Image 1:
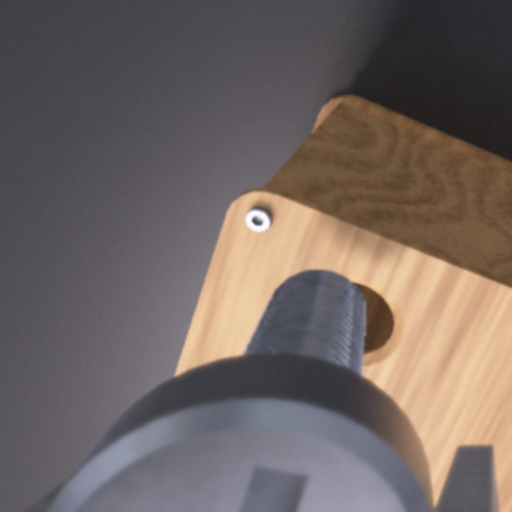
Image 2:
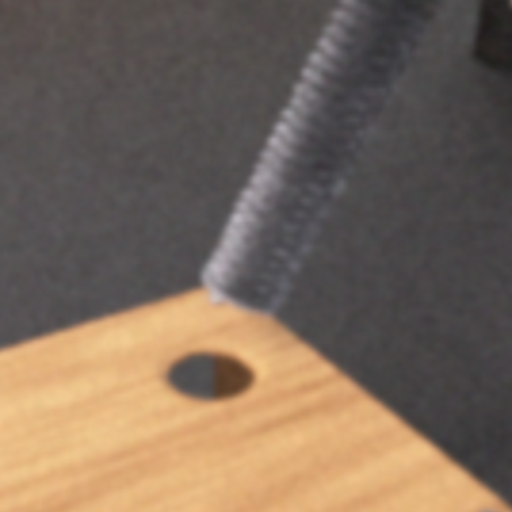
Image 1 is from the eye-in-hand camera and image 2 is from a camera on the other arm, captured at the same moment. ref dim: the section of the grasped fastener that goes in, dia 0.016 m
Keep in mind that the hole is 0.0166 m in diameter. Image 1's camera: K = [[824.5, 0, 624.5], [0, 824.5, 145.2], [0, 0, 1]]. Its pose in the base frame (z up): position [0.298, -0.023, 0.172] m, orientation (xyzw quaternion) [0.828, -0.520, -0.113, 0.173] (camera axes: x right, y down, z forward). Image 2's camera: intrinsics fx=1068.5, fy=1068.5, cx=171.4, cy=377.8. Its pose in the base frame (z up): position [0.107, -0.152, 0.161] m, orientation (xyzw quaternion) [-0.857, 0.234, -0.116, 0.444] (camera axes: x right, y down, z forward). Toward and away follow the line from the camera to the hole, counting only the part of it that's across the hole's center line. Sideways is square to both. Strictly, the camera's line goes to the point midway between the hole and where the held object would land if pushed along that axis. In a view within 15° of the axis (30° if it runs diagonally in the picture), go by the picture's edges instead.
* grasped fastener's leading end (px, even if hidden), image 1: [316, 313]
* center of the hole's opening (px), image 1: [347, 321]
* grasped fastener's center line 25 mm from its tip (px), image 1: [302, 365]
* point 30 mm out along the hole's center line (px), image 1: [284, 441]
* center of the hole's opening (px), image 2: [211, 370]
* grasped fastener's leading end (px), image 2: [239, 294]
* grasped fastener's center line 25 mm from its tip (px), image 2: [300, 175]
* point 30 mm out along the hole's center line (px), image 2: [213, 224]
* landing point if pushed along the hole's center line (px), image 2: [237, 345]
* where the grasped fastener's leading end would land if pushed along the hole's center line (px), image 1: [338, 276]
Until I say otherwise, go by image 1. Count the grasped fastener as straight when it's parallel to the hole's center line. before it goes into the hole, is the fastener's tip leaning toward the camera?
no
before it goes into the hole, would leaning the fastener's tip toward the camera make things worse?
no
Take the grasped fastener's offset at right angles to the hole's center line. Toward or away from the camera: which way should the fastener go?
Away from the camera
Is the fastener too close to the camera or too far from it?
Too close
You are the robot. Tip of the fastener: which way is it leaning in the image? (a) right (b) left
b
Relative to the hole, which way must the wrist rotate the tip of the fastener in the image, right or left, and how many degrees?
Right, 5 degrees
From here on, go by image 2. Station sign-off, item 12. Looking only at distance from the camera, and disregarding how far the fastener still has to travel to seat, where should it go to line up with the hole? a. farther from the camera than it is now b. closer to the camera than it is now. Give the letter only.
b
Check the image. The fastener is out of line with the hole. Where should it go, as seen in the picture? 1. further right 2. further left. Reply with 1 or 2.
2
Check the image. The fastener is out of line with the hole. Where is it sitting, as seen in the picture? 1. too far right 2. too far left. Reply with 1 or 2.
1
